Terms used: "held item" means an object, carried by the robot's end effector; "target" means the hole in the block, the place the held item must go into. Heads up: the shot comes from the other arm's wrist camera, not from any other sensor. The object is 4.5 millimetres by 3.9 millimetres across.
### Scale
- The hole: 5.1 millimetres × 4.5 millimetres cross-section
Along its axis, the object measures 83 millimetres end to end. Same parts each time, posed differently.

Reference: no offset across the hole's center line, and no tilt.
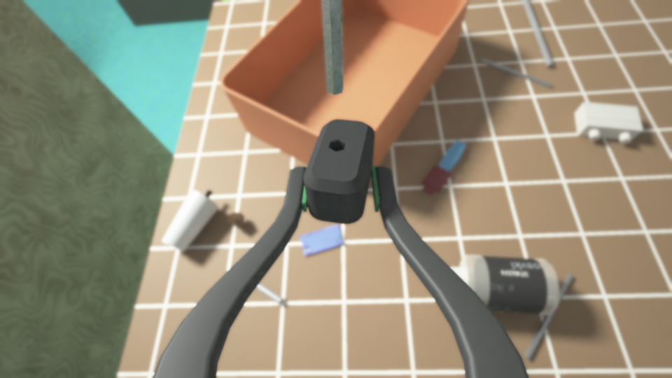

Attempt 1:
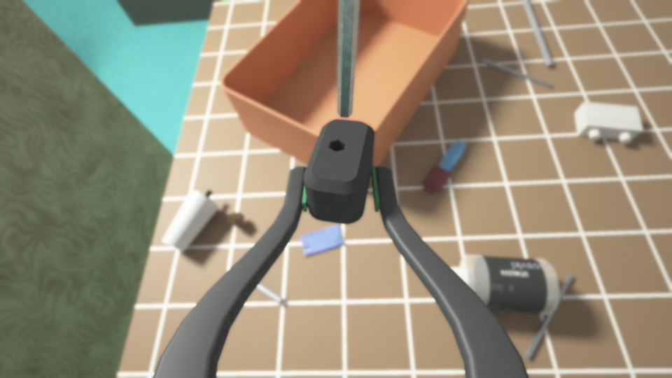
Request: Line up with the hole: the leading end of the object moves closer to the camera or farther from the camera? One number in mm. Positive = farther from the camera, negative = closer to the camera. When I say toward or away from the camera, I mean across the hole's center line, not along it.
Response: -4
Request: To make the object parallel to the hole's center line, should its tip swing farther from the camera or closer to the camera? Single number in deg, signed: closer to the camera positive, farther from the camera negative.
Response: +3
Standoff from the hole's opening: 8 mm

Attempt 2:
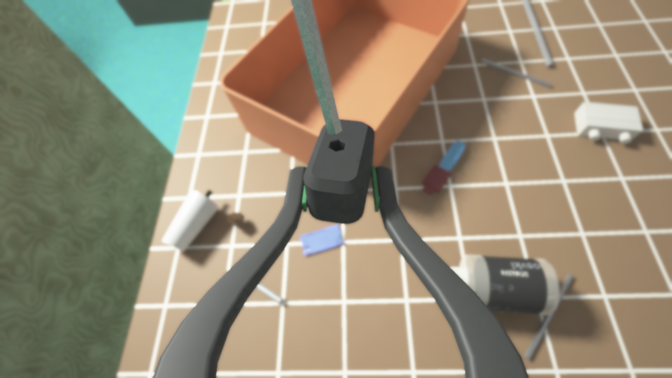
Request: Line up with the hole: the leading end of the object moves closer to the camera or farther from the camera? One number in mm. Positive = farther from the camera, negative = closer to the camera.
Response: +3
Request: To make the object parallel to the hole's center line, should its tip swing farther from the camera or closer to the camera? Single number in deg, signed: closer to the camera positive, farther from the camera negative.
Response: -3
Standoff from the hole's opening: 8 mm

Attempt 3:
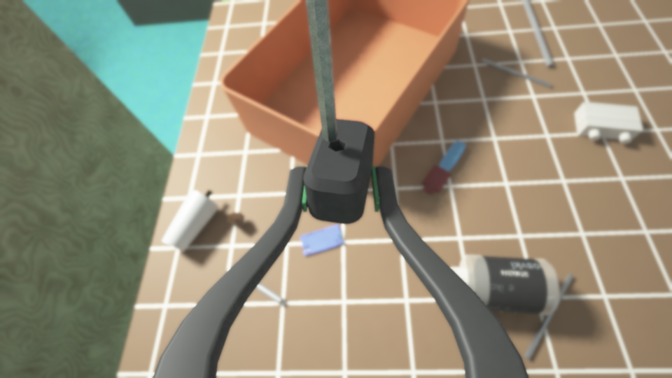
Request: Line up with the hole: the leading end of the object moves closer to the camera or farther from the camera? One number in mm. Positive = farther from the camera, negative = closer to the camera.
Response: +1
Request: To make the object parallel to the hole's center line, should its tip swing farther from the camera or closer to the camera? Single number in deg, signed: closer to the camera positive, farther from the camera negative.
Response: +5
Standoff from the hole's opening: 4 mm

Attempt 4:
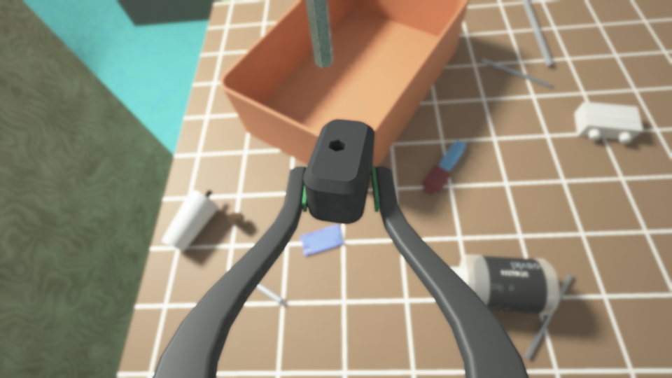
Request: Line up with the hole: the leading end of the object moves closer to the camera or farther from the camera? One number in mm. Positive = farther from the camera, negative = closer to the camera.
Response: 0
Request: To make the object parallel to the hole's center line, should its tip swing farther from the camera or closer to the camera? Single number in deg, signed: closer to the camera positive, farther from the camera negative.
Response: +7
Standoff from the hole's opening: 26 mm

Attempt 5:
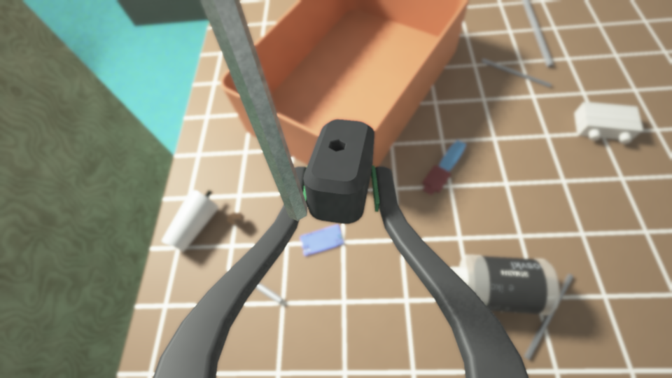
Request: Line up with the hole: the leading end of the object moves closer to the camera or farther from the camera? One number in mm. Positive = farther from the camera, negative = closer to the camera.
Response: +30
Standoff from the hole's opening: 8 mm

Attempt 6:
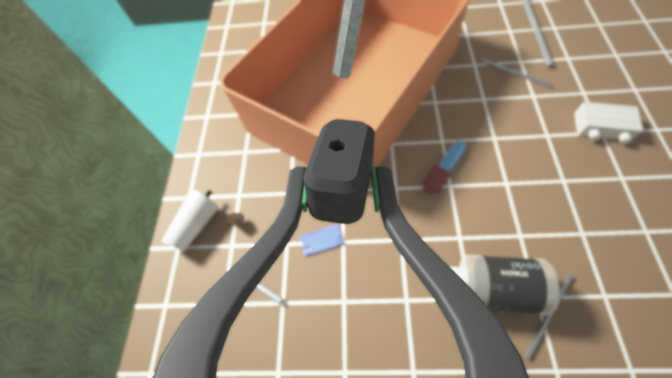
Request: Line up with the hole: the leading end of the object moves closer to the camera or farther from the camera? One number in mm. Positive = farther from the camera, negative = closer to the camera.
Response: +2
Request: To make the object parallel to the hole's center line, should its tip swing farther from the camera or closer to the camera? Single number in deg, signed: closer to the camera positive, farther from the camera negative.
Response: -10
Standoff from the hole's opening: 23 mm

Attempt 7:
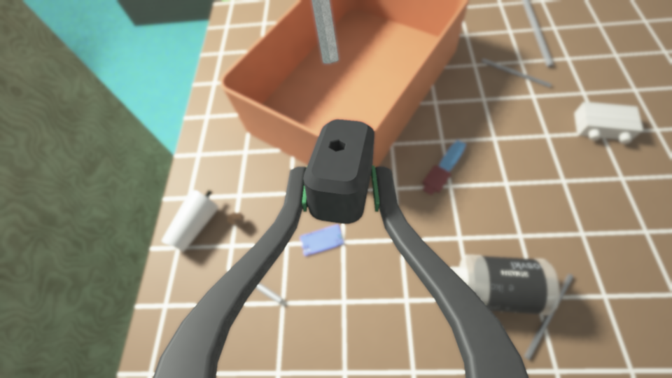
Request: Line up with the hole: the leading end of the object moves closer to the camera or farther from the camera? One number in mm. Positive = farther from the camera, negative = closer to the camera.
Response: -4
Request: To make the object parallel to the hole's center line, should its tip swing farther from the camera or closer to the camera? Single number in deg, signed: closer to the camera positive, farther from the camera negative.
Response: -15
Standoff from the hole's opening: 24 mm
